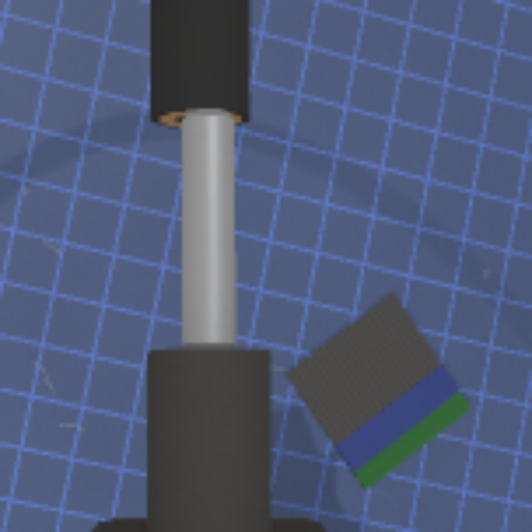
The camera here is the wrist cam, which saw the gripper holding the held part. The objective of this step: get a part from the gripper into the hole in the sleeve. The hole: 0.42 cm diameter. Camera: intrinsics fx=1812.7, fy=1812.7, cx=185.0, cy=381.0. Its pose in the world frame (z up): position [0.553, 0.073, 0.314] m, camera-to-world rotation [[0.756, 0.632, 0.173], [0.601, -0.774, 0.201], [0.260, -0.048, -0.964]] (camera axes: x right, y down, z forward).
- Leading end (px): (207, 112)
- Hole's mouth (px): (200, 119)
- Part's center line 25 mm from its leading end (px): (209, 447)
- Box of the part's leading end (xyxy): [189, 108, 226, 116]
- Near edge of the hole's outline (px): (200, 113)
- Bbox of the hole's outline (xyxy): [174, 113, 227, 124]
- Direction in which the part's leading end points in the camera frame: [0.00, -1.00, 0.06]
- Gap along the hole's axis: 1 mm
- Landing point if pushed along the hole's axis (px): (207, 101)
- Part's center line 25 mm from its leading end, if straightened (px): (209, 447)

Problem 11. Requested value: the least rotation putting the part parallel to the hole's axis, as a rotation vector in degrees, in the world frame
[0, 0, 0]

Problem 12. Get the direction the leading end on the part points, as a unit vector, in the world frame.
[-0.62, 0.78, -0.01]

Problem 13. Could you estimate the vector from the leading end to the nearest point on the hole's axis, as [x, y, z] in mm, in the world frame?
[1.0, 0.7, -6.3]

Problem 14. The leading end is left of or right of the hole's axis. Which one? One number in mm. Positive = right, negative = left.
1

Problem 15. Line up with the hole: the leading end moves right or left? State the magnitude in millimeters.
Left, 1 mm

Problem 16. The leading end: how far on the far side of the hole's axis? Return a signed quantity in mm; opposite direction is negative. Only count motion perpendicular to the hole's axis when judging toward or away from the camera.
-6

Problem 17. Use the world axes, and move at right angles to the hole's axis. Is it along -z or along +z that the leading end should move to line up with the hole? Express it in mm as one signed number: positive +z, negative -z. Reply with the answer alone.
-6
